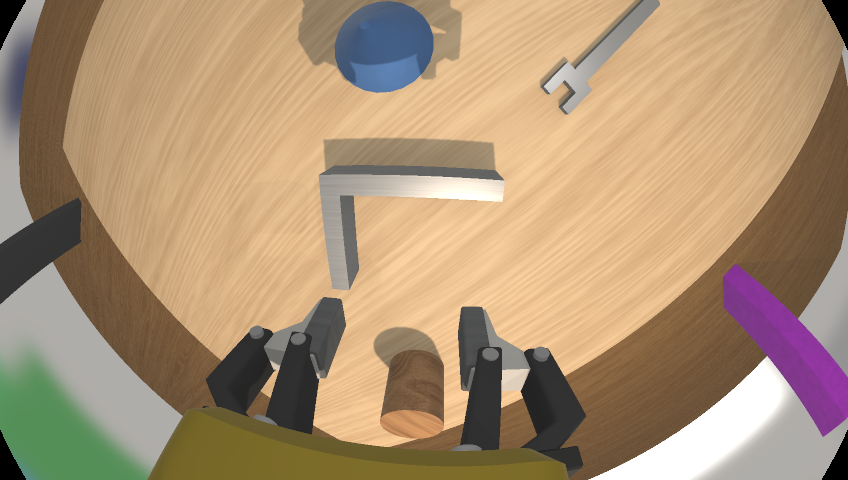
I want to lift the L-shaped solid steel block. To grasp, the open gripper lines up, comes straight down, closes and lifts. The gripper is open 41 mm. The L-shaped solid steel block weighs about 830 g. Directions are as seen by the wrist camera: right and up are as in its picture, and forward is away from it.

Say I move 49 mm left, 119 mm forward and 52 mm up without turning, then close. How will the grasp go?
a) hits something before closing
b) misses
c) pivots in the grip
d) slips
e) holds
e

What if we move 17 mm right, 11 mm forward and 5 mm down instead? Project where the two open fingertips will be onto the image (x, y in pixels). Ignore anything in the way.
[393, 319] and [496, 323]

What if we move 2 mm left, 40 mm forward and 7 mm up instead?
[361, 279] and [444, 284]

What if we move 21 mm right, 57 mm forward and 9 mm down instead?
[409, 303] and [483, 306]

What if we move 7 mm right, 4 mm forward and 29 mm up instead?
[364, 232] and [478, 237]

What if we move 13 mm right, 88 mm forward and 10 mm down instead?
[399, 295] and [462, 298]

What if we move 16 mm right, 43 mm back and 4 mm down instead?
[367, 381] and [551, 383]

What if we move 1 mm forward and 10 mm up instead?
[343, 285] and [459, 292]

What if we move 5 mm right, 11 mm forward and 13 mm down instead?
[364, 338] and [467, 344]
